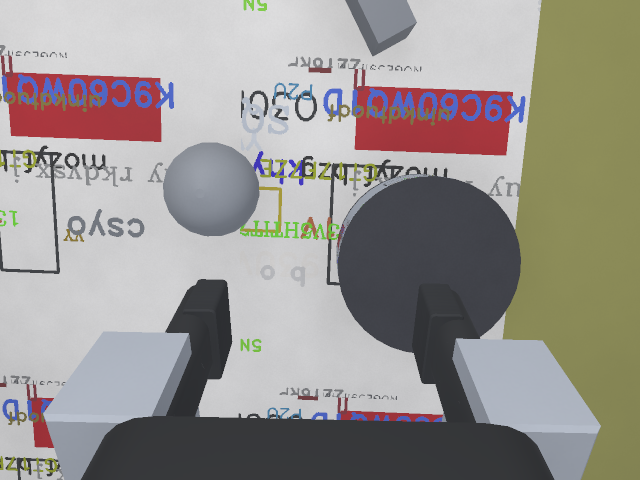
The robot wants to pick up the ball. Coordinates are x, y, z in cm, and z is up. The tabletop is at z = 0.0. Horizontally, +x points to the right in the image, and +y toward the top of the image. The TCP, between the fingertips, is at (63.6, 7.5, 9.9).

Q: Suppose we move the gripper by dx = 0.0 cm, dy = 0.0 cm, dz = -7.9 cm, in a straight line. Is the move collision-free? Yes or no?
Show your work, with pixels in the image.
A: Path of the gripper's tip: (322, 314) to (323, 261)
Height above the table: 9.9 cm to 2.0 cm
After 6.1 cm, a finger hits the can at (405, 295).
Answer: No
